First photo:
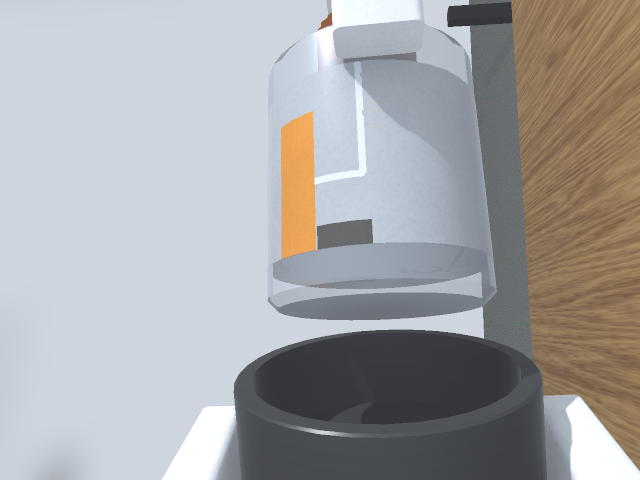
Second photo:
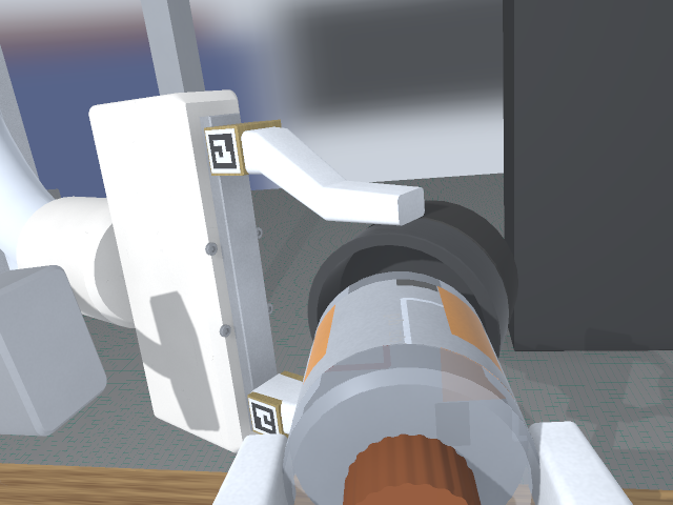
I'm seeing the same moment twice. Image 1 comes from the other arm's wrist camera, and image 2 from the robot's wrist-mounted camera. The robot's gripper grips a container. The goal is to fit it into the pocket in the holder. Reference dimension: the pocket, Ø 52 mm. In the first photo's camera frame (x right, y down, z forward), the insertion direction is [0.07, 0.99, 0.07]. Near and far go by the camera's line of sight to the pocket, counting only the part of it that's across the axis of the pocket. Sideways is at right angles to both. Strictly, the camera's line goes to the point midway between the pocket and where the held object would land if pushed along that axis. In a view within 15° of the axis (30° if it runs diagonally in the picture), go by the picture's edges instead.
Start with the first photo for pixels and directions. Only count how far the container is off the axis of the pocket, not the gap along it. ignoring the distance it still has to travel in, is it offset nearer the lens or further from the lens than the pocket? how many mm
further from the lens, 4.2 mm
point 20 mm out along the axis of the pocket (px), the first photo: (375, 268)
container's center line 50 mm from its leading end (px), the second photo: (408, 474)
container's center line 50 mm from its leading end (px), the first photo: (368, 93)
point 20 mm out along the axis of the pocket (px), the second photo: (373, 361)
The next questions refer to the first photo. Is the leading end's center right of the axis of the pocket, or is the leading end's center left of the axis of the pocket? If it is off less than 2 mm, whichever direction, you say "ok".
ok
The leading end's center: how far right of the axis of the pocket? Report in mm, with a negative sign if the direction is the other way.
+0.4
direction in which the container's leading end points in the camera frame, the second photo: [0.08, -0.29, 0.95]
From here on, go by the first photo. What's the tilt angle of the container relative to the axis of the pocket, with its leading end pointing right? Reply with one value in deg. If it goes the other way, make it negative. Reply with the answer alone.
-1
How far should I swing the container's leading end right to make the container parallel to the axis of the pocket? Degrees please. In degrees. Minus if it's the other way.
+1
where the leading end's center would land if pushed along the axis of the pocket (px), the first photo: (383, 360)
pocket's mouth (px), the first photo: (382, 367)
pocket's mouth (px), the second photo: (396, 330)
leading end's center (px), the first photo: (380, 308)
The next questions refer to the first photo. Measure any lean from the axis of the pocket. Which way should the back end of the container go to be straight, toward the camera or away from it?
Toward the camera, by 20°.
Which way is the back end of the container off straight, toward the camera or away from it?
Away from the camera, by 20°.
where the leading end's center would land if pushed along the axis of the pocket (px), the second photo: (410, 332)
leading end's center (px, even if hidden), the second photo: (398, 349)
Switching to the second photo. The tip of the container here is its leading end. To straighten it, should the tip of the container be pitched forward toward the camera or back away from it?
The tip should be pitched forward toward the camera.
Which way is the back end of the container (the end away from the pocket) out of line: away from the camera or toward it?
Toward it
